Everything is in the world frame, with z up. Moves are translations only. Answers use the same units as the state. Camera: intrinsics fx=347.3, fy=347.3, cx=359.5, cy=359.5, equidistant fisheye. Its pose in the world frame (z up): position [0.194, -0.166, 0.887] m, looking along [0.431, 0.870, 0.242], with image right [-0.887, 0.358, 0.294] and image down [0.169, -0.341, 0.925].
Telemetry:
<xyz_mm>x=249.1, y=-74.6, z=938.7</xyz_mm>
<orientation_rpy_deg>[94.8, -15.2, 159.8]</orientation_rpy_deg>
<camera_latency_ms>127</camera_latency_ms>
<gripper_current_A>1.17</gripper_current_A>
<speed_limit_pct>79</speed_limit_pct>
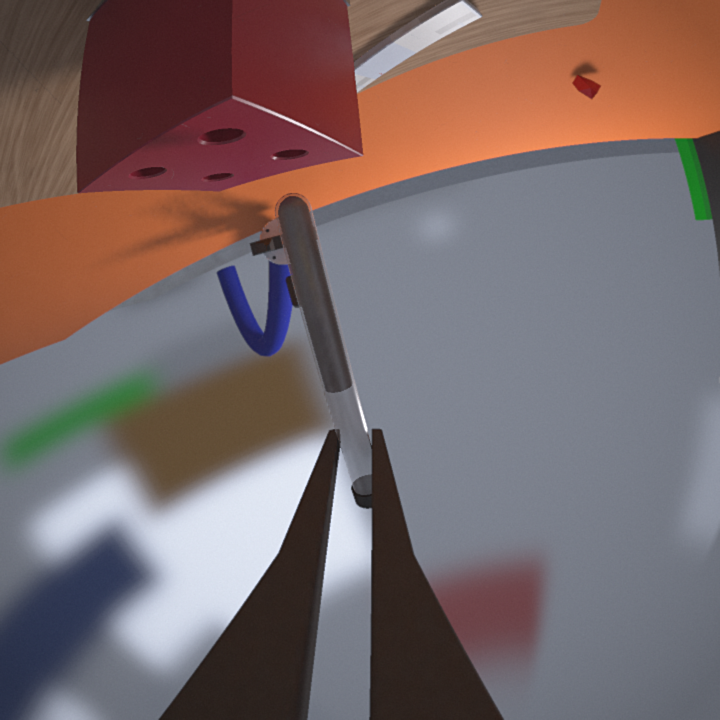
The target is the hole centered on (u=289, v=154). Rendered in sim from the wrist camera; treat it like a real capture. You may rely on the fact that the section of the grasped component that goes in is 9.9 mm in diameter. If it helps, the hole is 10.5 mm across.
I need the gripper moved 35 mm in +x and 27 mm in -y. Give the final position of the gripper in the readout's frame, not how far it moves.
x=284.1, y=-101.6, z=938.7
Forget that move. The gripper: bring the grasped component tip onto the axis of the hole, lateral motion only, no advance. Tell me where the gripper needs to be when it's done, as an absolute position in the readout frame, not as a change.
x=254.5, y=-63.2, z=937.5
